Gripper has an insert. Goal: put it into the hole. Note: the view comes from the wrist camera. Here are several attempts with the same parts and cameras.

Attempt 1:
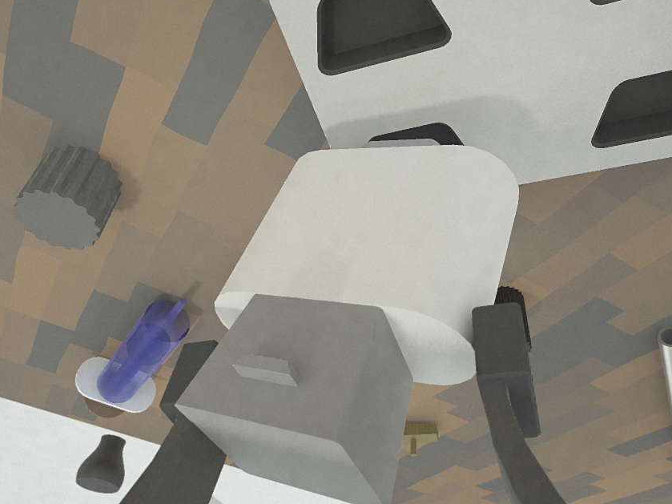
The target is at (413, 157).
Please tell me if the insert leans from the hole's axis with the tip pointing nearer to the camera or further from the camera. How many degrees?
3 degrees nearer

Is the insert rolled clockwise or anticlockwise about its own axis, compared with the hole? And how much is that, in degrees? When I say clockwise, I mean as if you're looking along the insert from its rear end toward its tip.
0 degrees

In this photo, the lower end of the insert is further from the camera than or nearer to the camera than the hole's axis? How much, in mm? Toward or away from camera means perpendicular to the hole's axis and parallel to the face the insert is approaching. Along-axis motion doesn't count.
5.9 mm nearer

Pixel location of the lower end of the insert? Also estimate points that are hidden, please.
(407, 165)

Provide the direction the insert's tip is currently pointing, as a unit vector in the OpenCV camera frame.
[0.35, -0.75, 0.56]

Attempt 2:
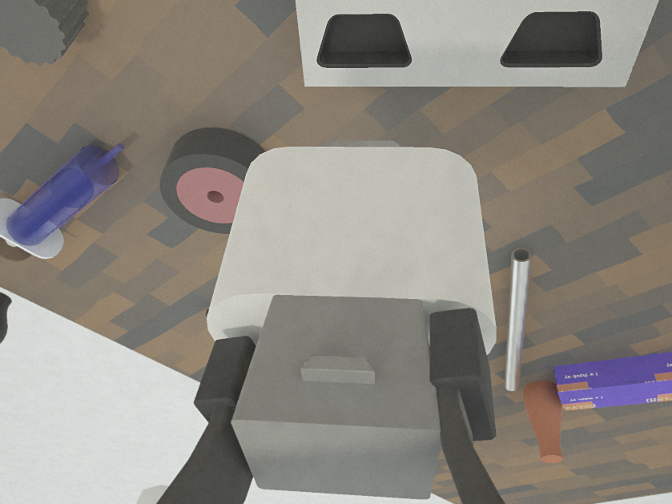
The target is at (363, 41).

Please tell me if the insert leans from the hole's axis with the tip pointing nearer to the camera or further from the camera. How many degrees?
2 degrees further

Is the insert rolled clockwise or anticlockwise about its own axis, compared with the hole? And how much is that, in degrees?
0 degrees

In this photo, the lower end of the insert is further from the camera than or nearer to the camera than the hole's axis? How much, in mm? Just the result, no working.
0.3 mm nearer

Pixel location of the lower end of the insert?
(361, 165)

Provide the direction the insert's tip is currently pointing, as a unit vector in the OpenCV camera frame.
[0.08, -0.75, 0.66]

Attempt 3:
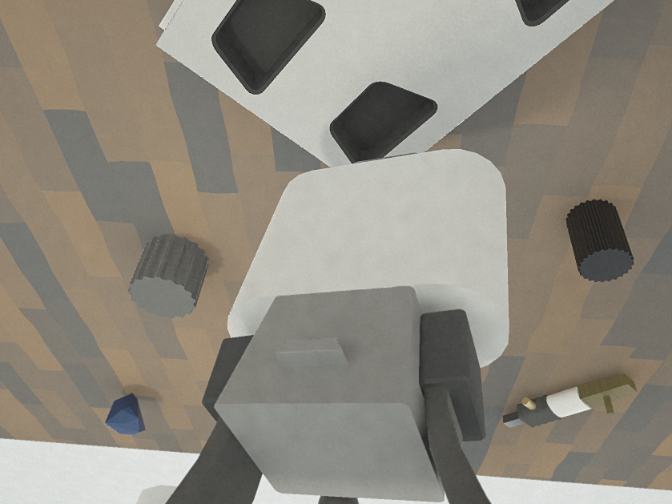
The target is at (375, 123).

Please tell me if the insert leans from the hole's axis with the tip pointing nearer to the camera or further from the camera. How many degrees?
5 degrees further

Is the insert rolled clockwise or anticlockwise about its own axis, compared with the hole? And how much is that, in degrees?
32 degrees clockwise

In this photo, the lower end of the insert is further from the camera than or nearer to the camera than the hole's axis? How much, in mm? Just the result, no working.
5.5 mm further

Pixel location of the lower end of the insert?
(392, 182)

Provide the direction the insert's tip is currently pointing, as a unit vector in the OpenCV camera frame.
[0.20, -0.67, 0.71]

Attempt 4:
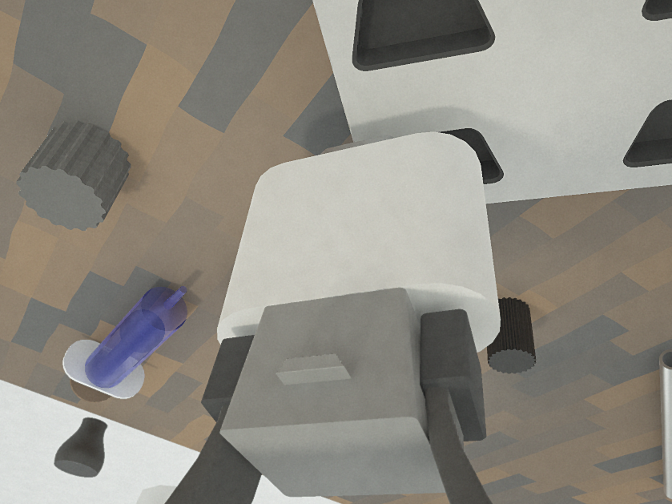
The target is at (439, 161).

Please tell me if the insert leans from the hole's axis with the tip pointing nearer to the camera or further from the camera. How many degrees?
0 degrees

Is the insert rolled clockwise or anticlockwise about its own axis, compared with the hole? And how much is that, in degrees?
4 degrees anticlockwise

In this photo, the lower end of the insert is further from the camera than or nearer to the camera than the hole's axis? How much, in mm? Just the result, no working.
1.4 mm nearer

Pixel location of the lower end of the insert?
(365, 166)

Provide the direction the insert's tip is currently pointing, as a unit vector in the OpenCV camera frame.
[0.09, -0.74, 0.66]

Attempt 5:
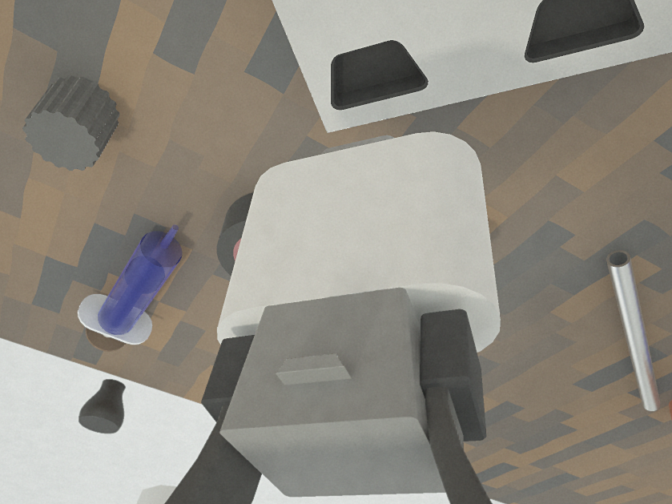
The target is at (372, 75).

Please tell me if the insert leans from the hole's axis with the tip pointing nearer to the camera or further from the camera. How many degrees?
0 degrees

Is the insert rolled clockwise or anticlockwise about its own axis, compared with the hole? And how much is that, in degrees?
0 degrees

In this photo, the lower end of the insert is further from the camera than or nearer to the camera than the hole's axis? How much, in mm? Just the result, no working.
0.0 mm

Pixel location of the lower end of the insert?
(365, 166)

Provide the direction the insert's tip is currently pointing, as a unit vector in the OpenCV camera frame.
[0.09, -0.74, 0.66]

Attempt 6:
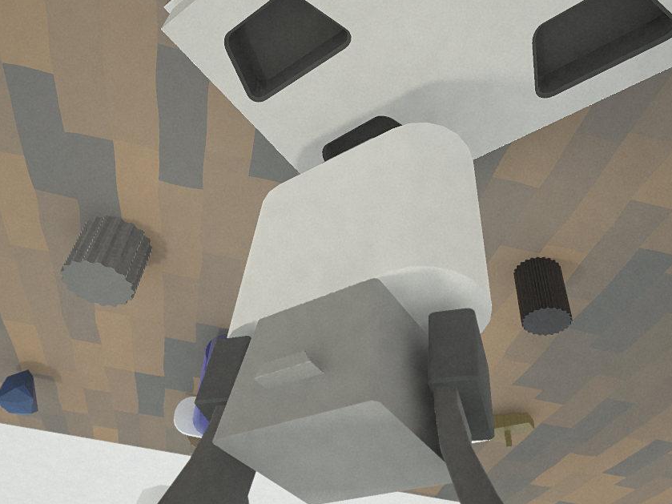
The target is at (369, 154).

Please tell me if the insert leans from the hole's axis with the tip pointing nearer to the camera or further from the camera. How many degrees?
2 degrees further

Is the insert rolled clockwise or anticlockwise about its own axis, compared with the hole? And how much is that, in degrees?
3 degrees clockwise

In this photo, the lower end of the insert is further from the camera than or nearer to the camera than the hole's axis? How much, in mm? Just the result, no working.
2.2 mm nearer

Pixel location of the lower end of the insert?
(363, 172)

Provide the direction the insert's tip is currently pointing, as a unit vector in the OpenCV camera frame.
[0.09, -0.72, 0.69]

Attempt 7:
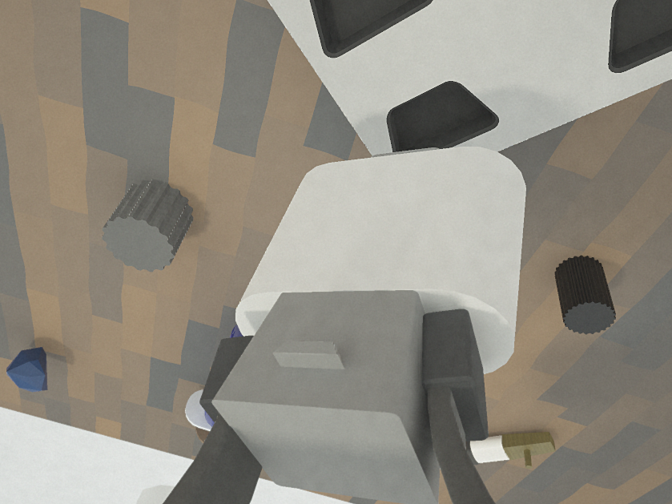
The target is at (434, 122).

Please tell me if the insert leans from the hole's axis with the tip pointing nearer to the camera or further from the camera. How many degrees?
2 degrees nearer

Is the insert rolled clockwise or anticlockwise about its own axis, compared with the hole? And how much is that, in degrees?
15 degrees clockwise

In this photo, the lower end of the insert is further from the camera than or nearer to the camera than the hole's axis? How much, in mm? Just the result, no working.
3.9 mm further

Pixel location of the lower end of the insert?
(411, 176)

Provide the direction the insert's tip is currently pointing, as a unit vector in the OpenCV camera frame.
[0.28, -0.69, 0.67]

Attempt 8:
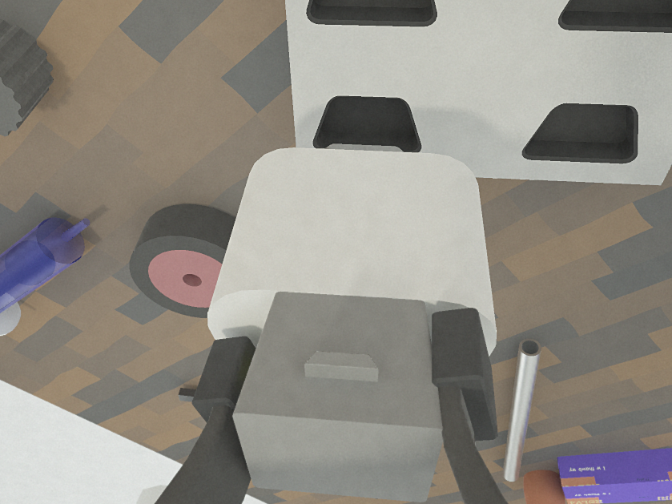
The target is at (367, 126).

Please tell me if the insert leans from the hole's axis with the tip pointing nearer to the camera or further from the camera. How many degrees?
0 degrees

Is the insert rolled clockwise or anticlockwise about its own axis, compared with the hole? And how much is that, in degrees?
0 degrees

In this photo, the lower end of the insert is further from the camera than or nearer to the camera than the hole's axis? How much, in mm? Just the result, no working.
0.0 mm

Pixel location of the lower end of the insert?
(363, 170)

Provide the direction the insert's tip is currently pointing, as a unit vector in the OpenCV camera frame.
[0.09, -0.73, 0.68]
